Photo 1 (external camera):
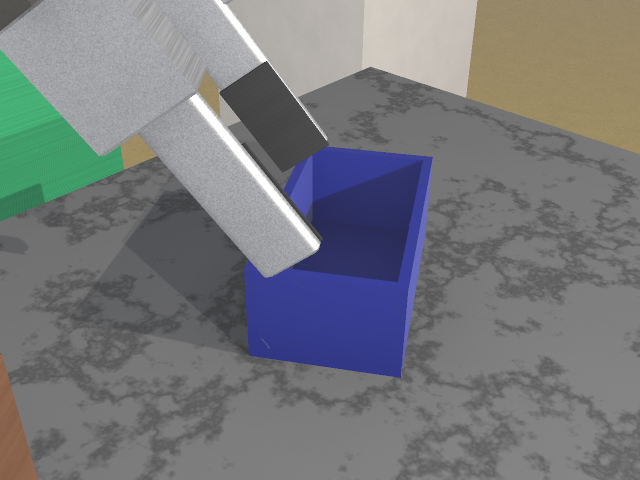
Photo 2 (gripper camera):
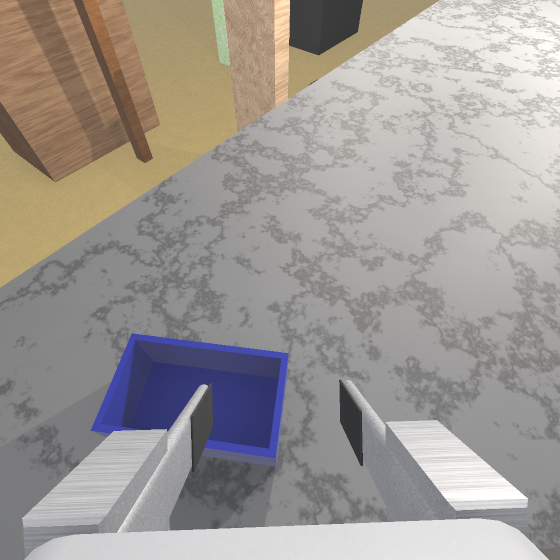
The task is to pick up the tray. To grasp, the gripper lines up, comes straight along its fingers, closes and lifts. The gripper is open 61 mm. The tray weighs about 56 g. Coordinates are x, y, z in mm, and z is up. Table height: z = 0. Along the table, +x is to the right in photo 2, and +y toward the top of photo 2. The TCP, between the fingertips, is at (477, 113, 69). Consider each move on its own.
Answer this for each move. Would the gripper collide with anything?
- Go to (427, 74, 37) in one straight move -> No
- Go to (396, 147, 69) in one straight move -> No
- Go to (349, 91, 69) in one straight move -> No
